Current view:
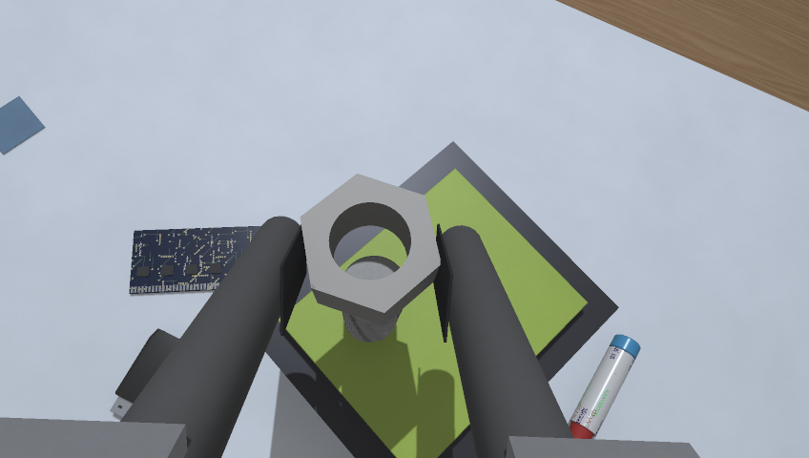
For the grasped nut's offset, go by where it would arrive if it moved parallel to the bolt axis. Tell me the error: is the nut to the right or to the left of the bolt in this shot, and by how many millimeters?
To the left, 1.2 millimeters

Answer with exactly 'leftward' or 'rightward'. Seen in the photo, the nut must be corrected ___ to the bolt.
rightward

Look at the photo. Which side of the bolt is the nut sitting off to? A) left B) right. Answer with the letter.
A

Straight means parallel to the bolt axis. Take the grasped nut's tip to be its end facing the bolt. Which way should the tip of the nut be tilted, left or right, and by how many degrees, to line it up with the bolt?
Left, 2 degrees

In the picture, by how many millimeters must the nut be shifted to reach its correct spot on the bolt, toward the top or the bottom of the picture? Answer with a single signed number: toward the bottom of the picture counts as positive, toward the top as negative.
+7.1 mm

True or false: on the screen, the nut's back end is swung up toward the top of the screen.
True
